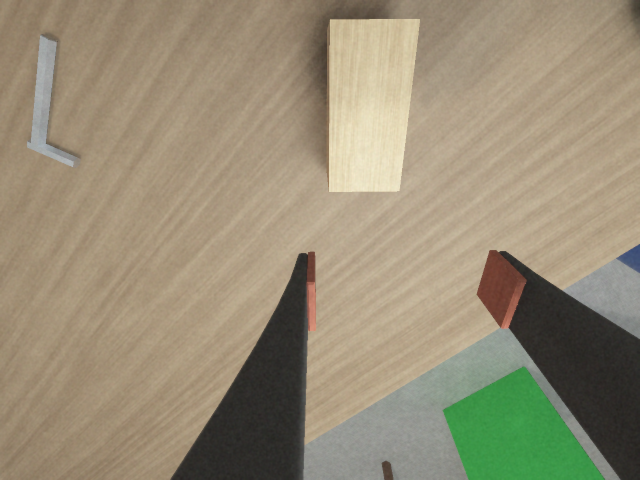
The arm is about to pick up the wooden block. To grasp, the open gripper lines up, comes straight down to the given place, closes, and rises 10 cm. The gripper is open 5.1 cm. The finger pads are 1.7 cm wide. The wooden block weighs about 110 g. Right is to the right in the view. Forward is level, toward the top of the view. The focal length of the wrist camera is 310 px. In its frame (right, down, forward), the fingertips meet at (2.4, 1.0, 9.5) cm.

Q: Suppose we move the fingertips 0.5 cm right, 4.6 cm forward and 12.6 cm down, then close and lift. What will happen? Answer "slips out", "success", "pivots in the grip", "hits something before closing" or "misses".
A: success

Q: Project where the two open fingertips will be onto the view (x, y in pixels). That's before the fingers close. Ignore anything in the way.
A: (323, 86) and (410, 86)

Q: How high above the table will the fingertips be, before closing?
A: 3.1 cm

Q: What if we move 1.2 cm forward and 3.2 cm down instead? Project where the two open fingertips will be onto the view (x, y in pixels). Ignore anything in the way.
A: (315, 198) and (449, 196)

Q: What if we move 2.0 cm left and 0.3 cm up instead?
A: (248, 281) and (420, 279)

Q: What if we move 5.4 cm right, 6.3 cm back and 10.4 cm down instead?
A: (394, 262) and (466, 261)

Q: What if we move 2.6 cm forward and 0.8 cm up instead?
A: (314, 205) and (524, 203)
